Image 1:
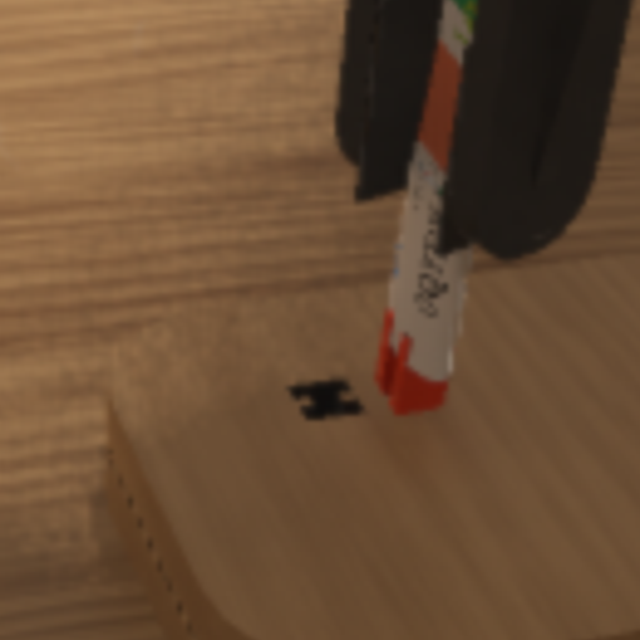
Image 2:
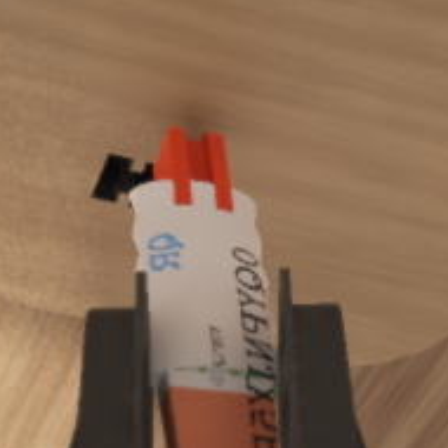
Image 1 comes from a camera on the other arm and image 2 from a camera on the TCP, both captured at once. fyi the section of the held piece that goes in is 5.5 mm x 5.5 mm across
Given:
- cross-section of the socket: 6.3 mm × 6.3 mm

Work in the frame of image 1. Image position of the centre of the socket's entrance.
(326,399)
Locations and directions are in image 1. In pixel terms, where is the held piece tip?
(407,398)
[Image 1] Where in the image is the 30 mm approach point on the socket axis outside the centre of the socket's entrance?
(351,144)
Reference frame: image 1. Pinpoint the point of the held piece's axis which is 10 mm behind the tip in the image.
(421,322)
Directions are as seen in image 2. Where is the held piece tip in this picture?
(187,146)
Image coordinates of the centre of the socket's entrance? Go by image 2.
(131,182)
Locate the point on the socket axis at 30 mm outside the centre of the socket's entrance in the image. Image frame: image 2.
(118,435)
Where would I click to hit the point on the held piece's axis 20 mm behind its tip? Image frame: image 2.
(206,309)
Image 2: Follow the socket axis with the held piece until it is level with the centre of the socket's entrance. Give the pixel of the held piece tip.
(187,138)
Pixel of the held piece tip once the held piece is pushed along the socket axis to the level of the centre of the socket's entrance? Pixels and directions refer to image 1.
(406,408)
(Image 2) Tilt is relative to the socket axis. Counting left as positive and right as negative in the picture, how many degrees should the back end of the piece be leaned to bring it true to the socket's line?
5.0°
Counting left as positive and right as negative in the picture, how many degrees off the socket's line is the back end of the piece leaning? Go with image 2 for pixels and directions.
-5.0°
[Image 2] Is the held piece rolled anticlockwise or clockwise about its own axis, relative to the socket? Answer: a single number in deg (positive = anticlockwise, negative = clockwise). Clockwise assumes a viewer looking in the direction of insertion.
2.2
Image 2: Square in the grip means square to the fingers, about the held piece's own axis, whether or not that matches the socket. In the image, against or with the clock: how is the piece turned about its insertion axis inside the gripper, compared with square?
with the clock
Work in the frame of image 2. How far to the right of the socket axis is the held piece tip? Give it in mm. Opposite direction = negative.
5.5
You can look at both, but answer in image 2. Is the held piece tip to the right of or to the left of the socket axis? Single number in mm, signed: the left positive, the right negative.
-5.5
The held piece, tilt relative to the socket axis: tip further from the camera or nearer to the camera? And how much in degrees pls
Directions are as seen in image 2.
1.2 degrees nearer
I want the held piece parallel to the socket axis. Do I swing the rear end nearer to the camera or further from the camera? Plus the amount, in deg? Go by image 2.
1.2 degrees nearer
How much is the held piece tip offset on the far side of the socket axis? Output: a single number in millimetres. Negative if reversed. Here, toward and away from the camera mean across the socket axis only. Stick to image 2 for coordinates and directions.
-6.4
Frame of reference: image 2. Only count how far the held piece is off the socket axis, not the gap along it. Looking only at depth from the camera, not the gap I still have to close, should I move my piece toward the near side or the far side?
Toward the far side.
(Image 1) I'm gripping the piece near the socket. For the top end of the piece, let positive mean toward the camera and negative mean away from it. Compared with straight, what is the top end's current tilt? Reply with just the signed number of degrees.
4.6
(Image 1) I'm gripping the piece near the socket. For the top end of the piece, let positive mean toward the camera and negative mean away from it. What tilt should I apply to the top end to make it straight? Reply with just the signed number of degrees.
-4.6
